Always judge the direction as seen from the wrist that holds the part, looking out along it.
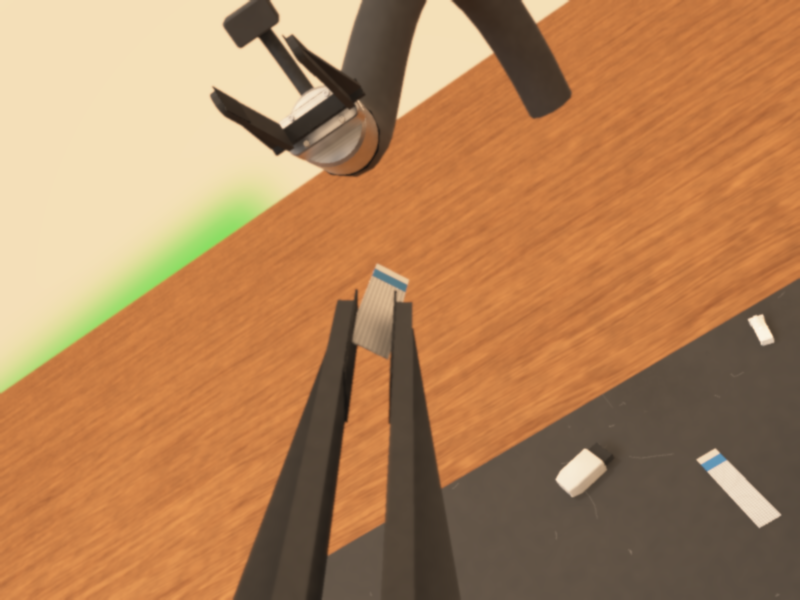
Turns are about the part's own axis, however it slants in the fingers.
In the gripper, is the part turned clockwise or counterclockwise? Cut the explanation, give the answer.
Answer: clockwise
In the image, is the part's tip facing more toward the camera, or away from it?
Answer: away
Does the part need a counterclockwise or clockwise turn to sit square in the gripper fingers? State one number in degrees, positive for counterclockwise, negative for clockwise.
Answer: 25
